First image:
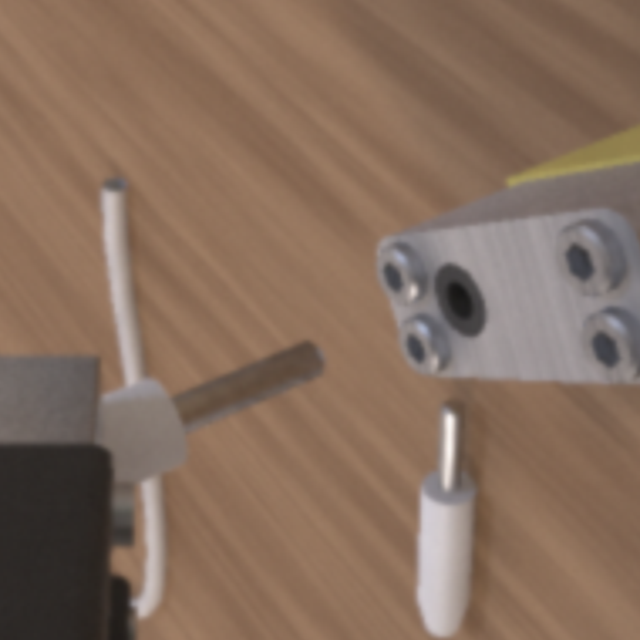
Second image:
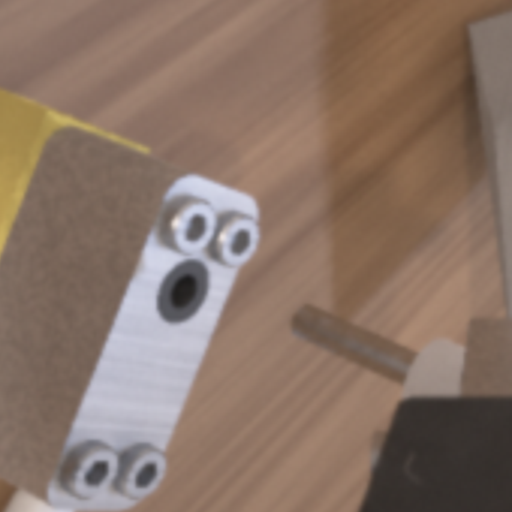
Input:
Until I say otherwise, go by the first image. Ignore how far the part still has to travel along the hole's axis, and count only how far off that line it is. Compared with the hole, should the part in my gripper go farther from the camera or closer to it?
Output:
It should go closer to the camera.
